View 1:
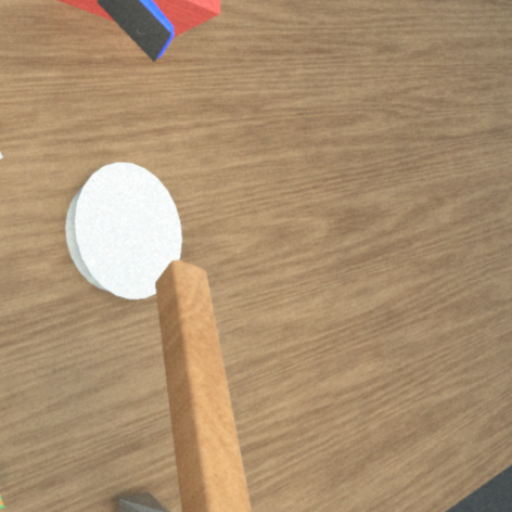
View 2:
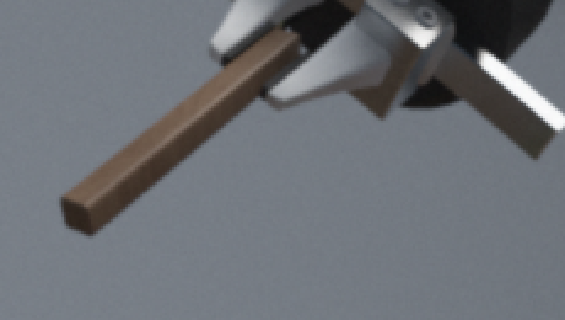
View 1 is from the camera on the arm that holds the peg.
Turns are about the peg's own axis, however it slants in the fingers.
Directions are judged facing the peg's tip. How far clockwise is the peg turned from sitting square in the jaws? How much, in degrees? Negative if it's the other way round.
-27
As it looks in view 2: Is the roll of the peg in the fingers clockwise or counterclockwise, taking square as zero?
counterclockwise
